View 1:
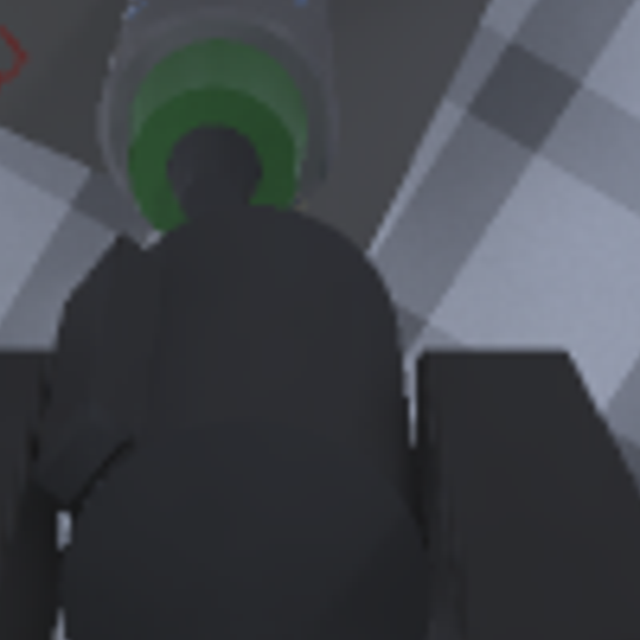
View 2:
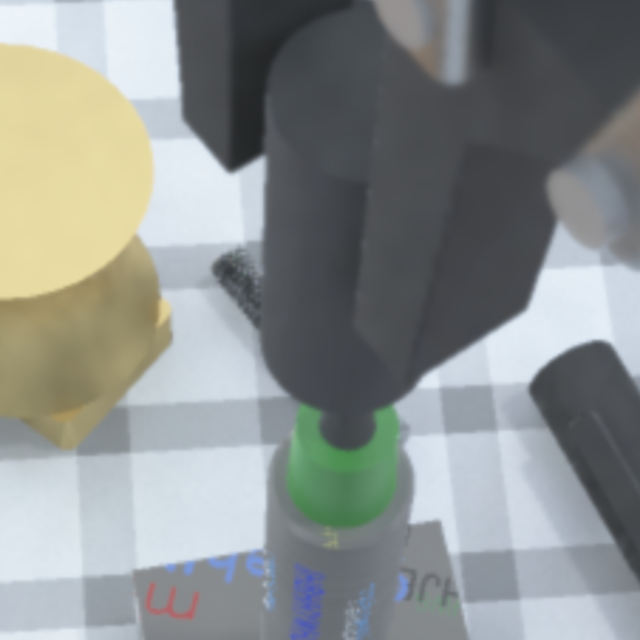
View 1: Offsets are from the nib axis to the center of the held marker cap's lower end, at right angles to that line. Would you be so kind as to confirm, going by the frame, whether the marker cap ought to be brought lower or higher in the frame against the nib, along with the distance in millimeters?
Higher, 3.3 mm
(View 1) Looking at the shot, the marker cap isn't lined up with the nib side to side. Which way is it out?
Right
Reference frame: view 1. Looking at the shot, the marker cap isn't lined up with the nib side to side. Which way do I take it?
Left
